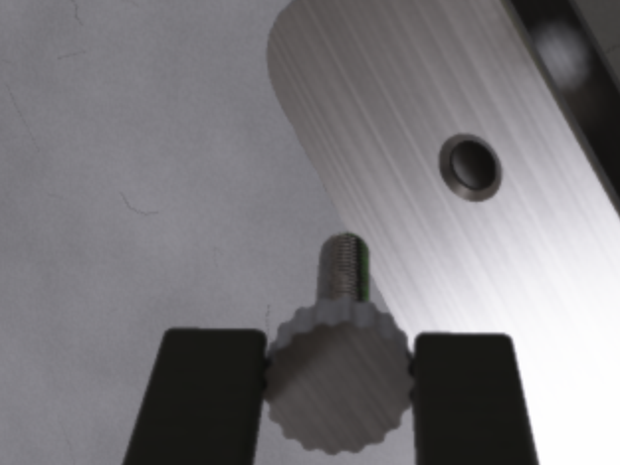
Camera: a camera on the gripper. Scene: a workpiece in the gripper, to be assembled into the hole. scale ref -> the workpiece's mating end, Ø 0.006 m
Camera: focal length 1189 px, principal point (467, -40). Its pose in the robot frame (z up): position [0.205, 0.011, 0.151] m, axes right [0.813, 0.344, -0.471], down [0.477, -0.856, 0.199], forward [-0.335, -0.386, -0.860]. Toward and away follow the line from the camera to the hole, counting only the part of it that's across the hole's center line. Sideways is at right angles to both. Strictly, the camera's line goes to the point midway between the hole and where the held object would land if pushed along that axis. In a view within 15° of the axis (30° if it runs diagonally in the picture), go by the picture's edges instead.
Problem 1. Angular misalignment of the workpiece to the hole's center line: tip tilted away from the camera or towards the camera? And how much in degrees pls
away, 26 degrees

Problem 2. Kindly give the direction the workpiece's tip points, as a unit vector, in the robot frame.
[-0.50, -0.21, -0.84]

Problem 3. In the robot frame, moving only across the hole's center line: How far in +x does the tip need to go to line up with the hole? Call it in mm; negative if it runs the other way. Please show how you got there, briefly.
Move down in the image ≈ 0.6 mm, along [0.90, -0.43, 0.00]
Move away from the camera ≈ -3.2 mm, along [-0.43, -0.90, 0.00]
x: 0.6 × 0.9 + -3.2 × -0.43 = 1.9 mm
Answer: 1.9

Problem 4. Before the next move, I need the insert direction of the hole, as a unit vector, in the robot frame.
[0.00, 0.00, -1.00]

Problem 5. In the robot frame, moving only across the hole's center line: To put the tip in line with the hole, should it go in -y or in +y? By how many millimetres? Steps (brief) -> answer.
Move down in the image ≈ 0.6 mm, along [0.90, -0.43, 0.00]
Move away from the camera ≈ -3.2 mm, along [-0.43, -0.90, 0.00]
y: 0.6 × -0.43 + -3.2 × -0.9 = 2.6 mm
Answer: +y, 2.6 mm

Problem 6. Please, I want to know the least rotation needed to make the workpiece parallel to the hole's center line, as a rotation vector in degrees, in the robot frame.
[13, -30, 0]

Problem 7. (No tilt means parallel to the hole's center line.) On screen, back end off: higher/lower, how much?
Lower, 21°

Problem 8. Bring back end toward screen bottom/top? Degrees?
Toward screen top, 21°

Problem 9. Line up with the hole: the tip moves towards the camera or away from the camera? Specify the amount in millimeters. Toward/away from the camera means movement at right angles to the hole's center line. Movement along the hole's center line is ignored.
towards, 3.2 mm

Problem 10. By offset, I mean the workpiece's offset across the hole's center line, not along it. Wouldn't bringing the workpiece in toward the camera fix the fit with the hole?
Yes
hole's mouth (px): (469, 167)
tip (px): (344, 253)
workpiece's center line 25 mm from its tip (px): (339, 372)
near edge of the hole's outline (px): (487, 154)
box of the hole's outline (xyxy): [446, 142, 493, 193]
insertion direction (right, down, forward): [0.47, -0.20, 0.86]
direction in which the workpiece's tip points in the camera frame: [-0.08, -0.22, 0.97]
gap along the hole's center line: 26.1 mm
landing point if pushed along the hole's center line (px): (451, 175)
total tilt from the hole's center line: 33 degrees
